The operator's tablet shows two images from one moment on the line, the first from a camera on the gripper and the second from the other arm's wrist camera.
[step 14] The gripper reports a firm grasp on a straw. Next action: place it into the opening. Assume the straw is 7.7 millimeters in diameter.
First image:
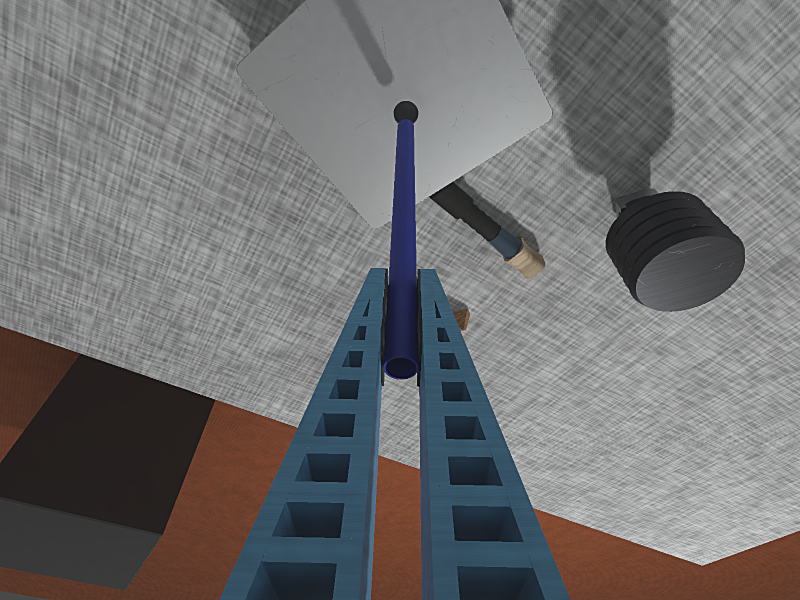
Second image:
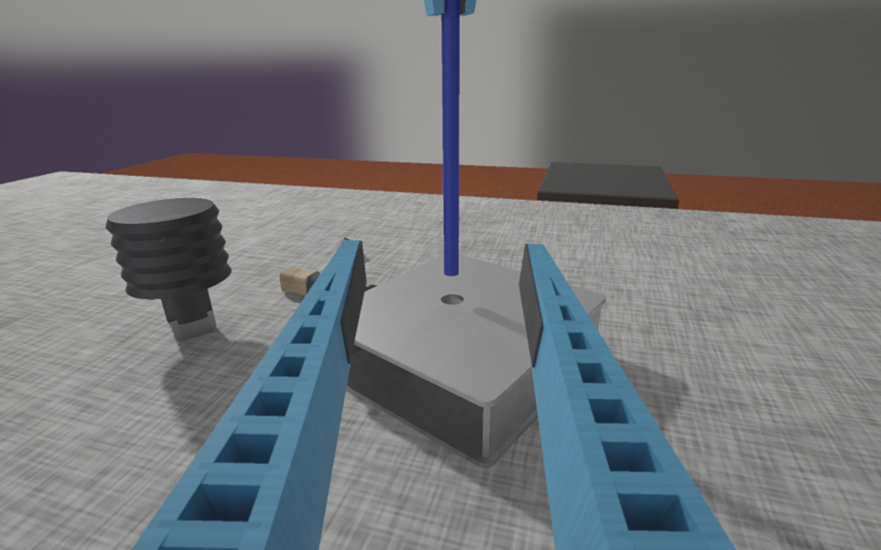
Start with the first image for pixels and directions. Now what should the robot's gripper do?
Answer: It's lined up and straight, so slide it straight in.
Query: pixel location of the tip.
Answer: [405, 127]
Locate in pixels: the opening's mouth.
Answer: [405, 113]
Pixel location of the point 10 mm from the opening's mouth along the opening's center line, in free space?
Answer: [405, 121]
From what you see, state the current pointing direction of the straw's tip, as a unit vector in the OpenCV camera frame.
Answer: [0.02, -0.65, 0.76]
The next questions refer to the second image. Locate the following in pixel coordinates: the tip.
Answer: [451, 273]
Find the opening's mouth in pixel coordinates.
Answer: [452, 299]
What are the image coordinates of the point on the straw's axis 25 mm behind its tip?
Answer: [451, 227]
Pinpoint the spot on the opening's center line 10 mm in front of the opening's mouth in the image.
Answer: [452, 282]
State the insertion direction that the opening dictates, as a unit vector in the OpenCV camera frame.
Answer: [0.02, 0.91, 0.41]
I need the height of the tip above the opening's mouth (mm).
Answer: 14
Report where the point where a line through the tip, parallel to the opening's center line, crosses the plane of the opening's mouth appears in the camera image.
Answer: [451, 298]
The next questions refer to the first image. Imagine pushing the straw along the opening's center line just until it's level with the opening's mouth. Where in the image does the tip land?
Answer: [405, 117]
